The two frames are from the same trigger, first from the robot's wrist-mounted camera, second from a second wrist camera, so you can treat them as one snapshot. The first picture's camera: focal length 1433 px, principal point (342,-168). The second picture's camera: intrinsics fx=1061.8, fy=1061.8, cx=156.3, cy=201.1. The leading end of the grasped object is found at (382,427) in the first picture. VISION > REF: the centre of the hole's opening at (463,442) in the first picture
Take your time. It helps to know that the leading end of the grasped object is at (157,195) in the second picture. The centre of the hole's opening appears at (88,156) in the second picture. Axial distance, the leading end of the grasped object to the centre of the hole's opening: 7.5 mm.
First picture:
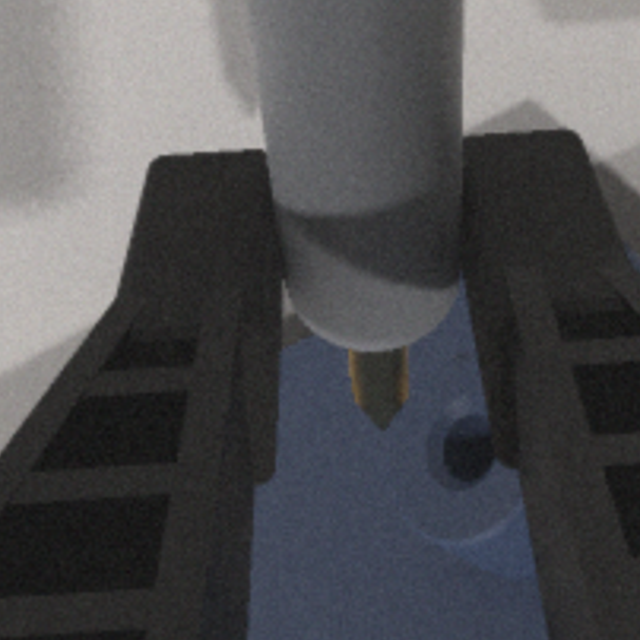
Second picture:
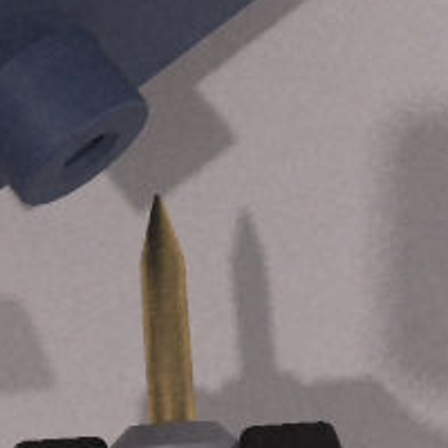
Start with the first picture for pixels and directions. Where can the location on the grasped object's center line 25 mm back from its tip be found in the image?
(372,261)

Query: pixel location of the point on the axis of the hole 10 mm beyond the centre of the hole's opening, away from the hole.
(394,401)

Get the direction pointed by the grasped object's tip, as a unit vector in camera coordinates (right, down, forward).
[0.05, 0.74, 0.67]

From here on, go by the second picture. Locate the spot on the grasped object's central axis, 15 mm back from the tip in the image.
(167,348)

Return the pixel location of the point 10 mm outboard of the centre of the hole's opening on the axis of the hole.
(149,233)

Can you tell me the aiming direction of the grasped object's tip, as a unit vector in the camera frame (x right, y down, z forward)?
[-0.06, -0.97, 0.24]

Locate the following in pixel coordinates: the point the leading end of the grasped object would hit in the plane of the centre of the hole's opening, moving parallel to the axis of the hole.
(111,138)

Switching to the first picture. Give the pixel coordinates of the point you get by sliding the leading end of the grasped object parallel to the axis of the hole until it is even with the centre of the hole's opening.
(435,457)

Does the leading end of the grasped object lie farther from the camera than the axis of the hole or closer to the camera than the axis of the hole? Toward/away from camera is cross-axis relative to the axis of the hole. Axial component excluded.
Farther

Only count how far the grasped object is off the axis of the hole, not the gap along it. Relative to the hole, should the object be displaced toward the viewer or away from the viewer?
Toward the viewer

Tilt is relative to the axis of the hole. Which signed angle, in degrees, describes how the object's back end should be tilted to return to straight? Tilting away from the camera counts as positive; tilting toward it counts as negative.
+27°

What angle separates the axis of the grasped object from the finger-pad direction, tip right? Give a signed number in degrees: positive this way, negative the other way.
0

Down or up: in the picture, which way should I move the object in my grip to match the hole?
up

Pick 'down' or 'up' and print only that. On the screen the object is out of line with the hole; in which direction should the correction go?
up

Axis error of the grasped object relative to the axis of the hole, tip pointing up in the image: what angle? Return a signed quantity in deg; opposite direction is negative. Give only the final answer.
-22
